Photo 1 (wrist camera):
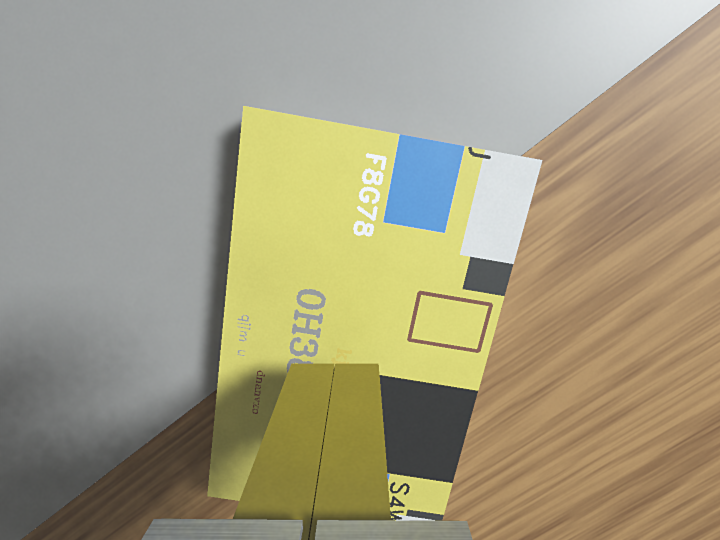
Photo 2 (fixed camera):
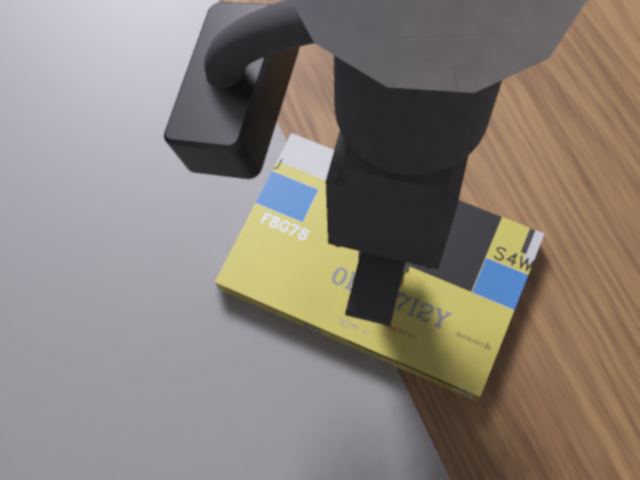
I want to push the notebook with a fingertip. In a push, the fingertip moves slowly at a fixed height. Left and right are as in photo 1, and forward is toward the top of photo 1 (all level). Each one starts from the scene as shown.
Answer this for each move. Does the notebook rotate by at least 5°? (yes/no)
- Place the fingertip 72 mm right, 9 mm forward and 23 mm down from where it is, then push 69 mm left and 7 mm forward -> yes
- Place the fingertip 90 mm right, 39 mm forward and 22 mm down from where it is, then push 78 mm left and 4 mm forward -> yes
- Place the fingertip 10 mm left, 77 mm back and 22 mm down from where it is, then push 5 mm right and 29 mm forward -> no
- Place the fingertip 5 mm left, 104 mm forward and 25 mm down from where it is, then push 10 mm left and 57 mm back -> yes
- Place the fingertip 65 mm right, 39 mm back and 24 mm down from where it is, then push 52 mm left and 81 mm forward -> yes
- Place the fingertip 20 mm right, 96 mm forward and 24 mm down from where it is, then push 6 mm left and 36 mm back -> no
